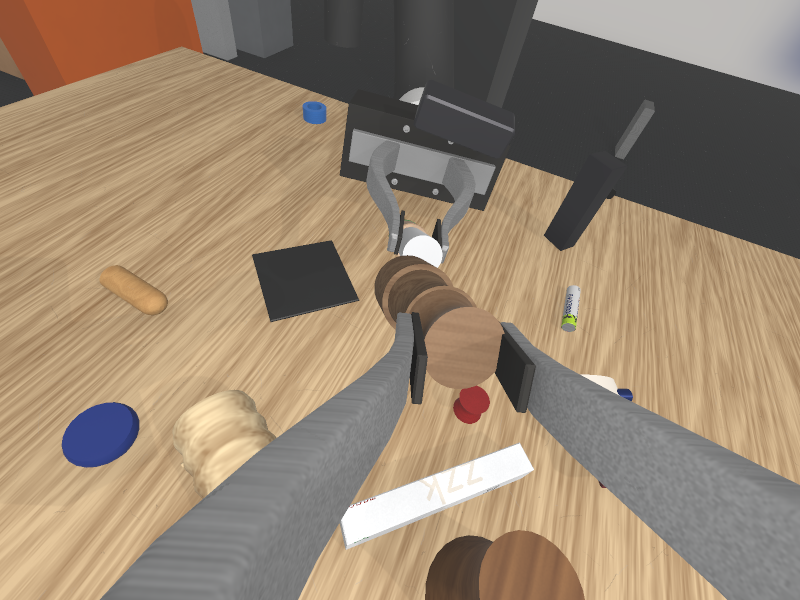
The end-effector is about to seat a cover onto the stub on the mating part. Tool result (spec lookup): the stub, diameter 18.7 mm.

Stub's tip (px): (422, 255)
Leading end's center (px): (406, 287)
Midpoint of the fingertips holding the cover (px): (452, 334)
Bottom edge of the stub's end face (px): (422, 275)
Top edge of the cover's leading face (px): (406, 255)
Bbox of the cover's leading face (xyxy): [374, 255, 436, 317]
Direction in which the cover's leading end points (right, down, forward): [-0.18, -0.24, 0.95]
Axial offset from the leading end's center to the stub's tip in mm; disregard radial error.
Can't tell exactly when looking along the axis: roughly 8 to 27 mm. A side view would help.
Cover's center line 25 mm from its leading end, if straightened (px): (412, 302)
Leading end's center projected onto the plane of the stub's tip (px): (402, 278)
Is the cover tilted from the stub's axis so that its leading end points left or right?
Left
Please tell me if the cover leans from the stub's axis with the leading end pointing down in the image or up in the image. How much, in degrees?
1° down
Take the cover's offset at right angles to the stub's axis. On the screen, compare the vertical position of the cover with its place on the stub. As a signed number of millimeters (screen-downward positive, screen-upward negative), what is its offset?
+10.7 mm
